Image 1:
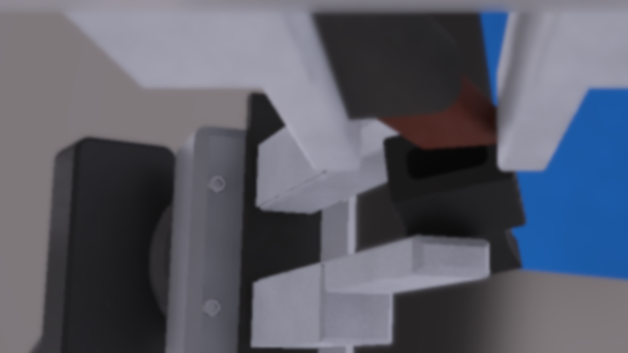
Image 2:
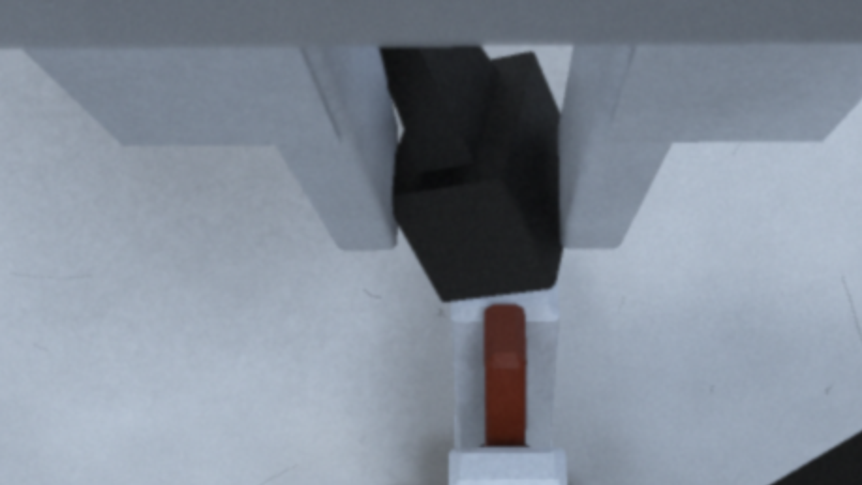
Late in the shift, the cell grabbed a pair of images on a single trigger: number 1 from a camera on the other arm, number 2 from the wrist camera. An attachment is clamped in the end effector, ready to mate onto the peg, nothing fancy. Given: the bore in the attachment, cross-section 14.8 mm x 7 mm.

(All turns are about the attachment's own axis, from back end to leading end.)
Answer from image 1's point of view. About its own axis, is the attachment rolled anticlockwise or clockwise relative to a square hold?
anticlockwise

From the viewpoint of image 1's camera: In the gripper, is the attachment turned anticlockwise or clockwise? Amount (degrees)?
anticlockwise, 12 degrees
